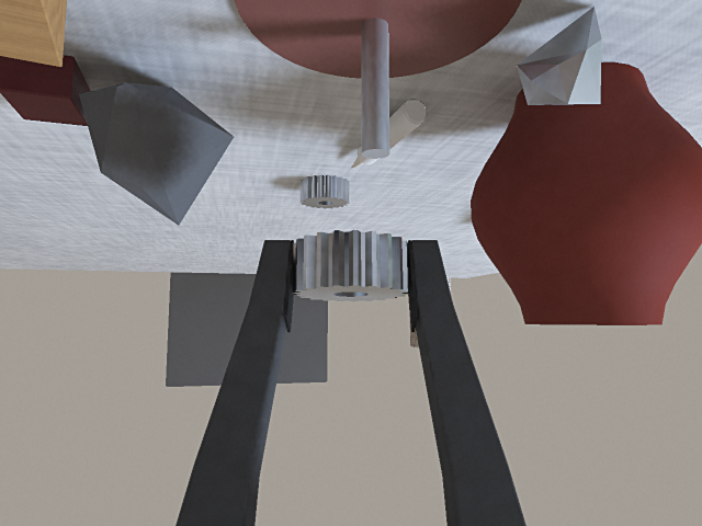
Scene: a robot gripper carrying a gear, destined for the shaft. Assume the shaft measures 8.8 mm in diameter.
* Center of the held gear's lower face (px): (350, 245)
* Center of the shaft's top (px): (375, 154)
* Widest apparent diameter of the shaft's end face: 28 px
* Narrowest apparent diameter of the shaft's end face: 10 px
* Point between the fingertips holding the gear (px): (350, 249)
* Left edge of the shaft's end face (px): (361, 154)
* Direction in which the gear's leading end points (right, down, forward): [0.00, -0.98, 0.20]
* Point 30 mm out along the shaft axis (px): (376, 249)
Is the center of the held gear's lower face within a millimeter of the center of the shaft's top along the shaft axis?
No
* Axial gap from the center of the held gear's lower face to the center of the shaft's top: 28.8 mm
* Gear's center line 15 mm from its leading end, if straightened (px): (350, 294)
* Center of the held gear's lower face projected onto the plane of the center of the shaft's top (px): (350, 154)
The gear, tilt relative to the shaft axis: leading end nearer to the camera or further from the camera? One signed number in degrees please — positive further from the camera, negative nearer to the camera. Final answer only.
5
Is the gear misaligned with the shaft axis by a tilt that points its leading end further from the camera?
Yes
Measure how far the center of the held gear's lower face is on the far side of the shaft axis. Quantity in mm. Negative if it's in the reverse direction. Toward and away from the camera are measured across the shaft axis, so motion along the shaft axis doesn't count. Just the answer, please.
0.1
